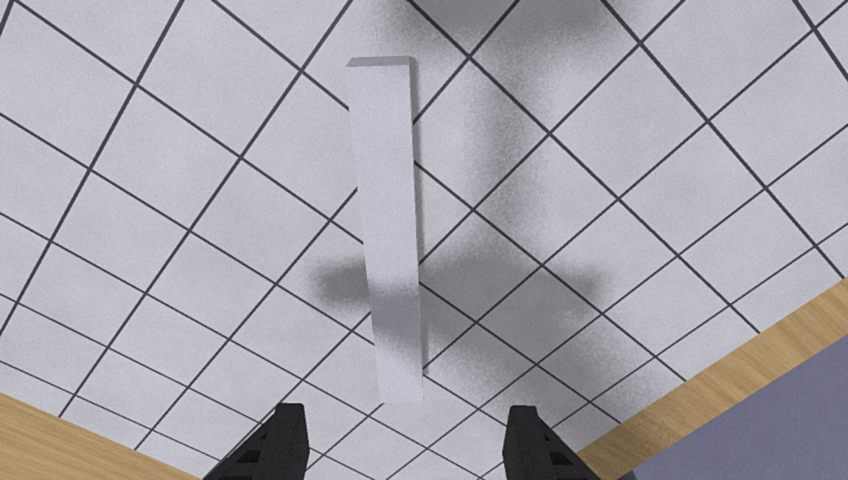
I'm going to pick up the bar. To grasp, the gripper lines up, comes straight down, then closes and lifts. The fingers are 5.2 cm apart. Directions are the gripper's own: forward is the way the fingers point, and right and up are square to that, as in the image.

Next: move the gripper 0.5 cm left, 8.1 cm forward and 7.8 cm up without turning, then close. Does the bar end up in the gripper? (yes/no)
yes

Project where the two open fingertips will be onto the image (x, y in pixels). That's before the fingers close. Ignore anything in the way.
(319, 62) and (476, 67)

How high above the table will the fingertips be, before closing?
0.5 cm
